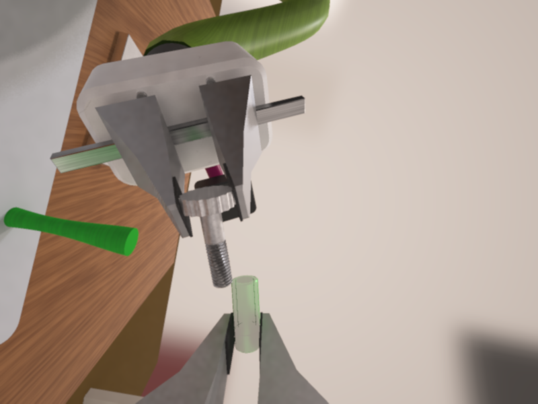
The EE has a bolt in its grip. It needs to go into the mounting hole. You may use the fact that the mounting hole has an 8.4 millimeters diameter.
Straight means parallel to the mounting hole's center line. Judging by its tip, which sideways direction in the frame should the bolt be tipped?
Left

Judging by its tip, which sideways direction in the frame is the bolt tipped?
Right

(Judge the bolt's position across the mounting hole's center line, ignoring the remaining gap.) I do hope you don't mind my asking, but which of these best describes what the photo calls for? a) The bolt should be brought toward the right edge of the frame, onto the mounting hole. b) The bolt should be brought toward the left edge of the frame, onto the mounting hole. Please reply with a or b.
a

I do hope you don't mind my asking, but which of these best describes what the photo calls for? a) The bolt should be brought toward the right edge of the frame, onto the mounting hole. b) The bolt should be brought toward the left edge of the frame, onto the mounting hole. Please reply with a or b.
a

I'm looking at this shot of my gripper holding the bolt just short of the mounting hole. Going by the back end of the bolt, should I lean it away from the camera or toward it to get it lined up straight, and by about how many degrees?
Away from the camera, 12°

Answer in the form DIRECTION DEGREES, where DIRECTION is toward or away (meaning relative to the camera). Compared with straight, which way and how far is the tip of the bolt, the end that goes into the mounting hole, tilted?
away 12

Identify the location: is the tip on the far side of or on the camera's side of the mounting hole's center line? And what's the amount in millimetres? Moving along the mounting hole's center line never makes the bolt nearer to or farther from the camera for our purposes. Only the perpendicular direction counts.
camera's side, 16.4 mm

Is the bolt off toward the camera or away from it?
toward

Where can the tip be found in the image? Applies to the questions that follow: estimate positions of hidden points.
(223, 282)

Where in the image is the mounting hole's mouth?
(244, 279)

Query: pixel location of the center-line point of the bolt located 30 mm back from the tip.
(209, 211)

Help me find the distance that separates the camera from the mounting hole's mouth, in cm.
13.2 cm

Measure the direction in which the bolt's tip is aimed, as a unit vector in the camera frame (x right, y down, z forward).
[0.11, 0.95, 0.29]

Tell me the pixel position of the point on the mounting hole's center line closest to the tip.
(243, 267)

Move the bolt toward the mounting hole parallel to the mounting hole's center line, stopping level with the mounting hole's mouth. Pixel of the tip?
(223, 296)
